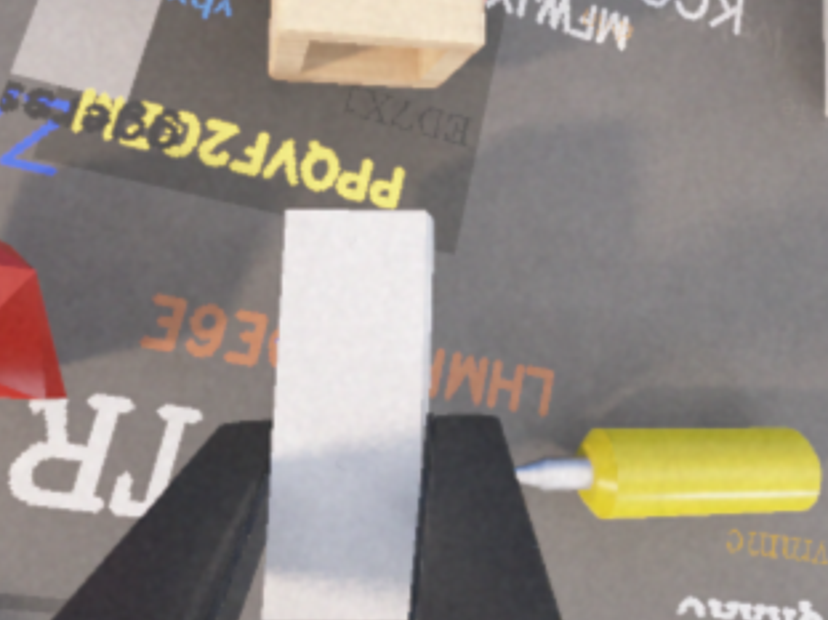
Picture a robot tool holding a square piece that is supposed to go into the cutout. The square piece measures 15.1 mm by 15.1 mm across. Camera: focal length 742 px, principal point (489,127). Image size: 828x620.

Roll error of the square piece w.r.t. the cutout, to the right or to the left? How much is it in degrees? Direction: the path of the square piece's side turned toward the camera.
Left, 17 deg
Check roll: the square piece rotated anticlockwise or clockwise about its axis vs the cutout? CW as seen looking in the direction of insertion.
Anticlockwise
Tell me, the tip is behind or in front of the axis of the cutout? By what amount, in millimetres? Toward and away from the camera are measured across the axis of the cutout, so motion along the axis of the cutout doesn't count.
Behind, 1.5 mm
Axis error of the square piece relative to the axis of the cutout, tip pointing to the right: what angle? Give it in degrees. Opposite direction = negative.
2
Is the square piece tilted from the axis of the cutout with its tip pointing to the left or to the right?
Right
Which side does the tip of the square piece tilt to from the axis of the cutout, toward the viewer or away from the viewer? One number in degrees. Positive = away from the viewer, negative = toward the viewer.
0
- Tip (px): (366,215)
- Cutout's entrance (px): (369,63)
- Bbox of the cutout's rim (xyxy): [298, 39, 449, 81]
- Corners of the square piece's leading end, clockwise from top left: (286,210), (425,211), (433,220), (315,219)
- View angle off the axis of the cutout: 75 deg
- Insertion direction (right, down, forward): [-0.02, -0.98, 0.18]
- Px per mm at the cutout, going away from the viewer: 2.2
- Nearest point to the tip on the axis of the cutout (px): (368,214)
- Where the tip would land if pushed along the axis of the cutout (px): (367,66)
